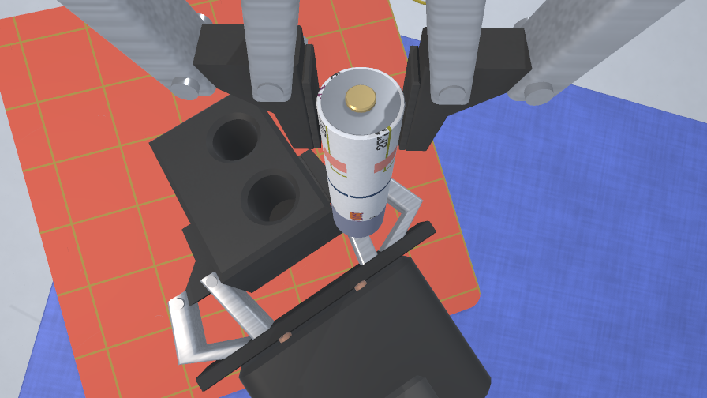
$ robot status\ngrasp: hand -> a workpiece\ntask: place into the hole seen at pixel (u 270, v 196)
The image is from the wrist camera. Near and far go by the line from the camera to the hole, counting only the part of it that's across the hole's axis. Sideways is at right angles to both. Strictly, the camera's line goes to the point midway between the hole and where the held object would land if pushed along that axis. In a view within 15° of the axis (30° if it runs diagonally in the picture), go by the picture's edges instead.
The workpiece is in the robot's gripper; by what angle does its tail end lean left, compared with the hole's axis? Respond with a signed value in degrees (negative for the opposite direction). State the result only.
-6
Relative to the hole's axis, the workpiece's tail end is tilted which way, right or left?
Right
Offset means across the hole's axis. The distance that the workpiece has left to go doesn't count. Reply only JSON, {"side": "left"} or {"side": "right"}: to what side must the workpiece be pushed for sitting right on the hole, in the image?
{"side": "left"}
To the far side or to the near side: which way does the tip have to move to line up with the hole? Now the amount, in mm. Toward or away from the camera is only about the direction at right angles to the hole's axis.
Far side, 24.3 mm
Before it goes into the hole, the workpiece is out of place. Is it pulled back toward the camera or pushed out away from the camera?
Pulled back
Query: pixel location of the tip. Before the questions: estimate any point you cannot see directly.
(358, 213)
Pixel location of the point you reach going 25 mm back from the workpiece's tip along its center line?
(359, 183)
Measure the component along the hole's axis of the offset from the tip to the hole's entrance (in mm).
1.2 mm
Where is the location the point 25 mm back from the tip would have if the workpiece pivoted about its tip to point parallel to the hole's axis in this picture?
(351, 188)
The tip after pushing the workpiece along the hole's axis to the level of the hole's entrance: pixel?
(358, 214)
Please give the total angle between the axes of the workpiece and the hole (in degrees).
6 degrees
